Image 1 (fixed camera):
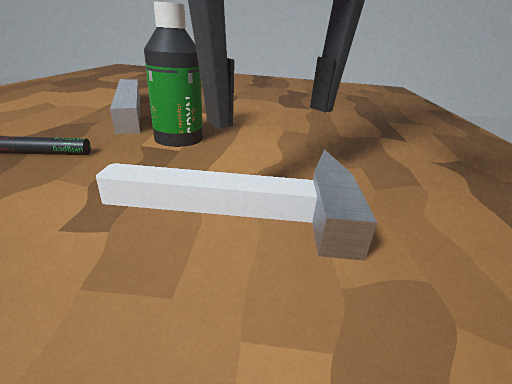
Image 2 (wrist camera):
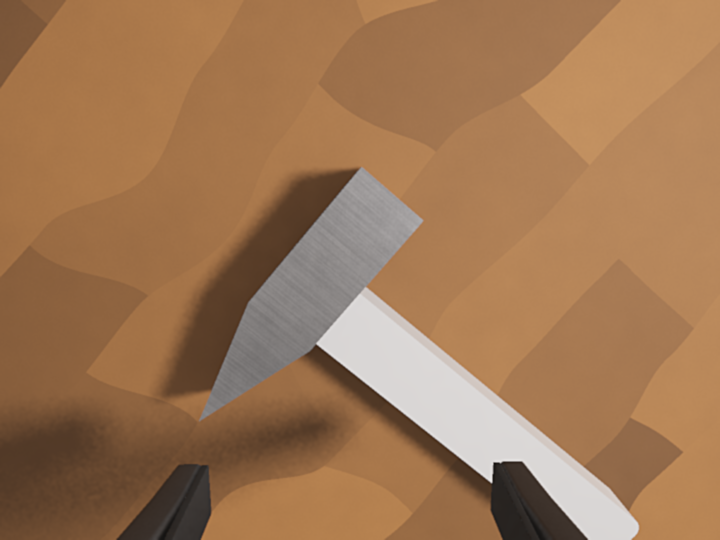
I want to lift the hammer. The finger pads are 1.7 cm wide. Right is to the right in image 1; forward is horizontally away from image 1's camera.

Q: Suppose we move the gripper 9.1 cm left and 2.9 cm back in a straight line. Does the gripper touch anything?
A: No
